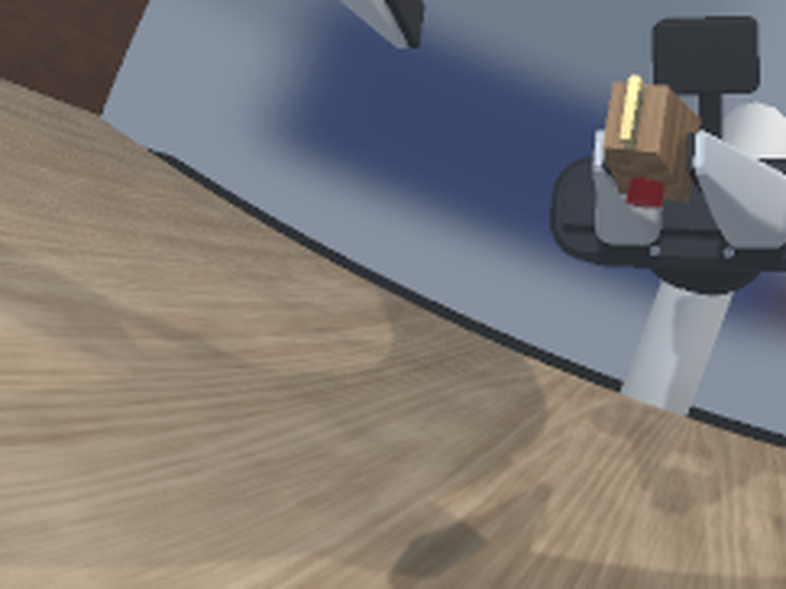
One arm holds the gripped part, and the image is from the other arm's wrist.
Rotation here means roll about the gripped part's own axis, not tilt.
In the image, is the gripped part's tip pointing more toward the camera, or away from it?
Toward
